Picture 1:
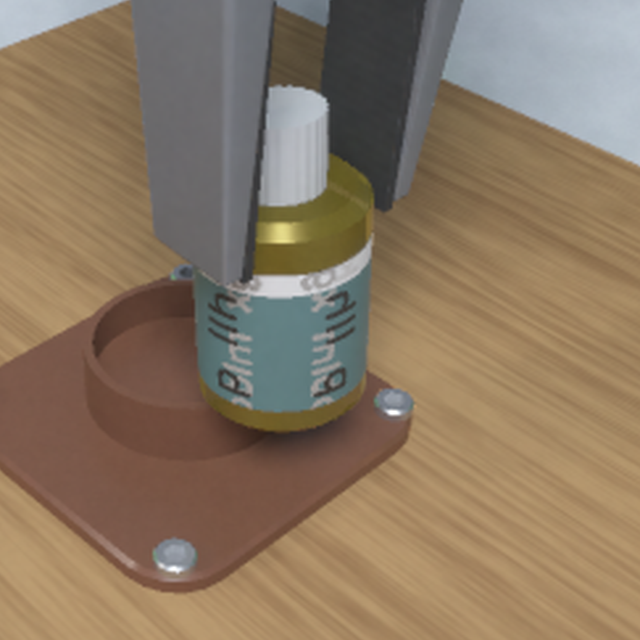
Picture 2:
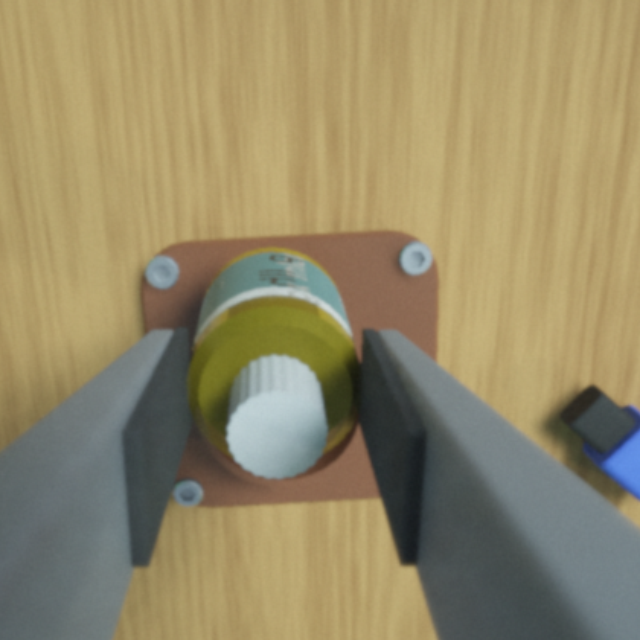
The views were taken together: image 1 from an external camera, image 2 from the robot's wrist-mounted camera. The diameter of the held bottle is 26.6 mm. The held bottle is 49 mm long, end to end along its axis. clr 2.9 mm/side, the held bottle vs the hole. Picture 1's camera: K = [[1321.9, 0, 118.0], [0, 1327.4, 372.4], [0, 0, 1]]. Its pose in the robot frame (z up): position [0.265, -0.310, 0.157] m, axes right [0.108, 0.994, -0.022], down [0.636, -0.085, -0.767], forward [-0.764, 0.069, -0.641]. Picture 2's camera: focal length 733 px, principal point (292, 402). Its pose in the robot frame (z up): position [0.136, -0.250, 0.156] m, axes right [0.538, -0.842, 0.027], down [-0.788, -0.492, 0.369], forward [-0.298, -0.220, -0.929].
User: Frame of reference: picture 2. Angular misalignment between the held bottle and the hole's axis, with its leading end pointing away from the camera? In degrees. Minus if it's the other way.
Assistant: -4.5
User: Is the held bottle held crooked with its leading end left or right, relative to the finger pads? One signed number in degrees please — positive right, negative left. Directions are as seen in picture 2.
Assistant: -1.0
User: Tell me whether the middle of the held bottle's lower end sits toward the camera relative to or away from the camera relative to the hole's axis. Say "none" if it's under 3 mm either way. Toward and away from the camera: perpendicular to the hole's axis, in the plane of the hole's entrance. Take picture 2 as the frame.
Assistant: Toward
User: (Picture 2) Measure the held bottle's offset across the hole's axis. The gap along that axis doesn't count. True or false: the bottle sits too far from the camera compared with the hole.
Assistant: False
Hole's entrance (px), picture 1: (186, 340)
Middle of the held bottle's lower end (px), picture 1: (282, 387)
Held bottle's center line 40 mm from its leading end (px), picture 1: (280, 165)
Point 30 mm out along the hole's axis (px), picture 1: (188, 190)
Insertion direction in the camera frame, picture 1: [0.02, 0.77, 0.64]
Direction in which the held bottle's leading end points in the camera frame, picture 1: [0.08, 0.80, 0.60]
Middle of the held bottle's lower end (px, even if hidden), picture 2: (272, 313)
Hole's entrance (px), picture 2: (282, 410)
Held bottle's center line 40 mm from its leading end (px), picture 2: (276, 405)
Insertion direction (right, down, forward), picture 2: [-0.03, -0.37, 0.93]
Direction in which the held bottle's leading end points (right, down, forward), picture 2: [-0.04, -0.44, 0.90]
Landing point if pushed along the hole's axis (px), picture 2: (272, 310)
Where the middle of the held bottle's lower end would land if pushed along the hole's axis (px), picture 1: (281, 397)
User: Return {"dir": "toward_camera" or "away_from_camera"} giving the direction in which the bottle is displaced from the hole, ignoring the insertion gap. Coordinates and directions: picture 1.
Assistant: {"dir": "toward_camera"}
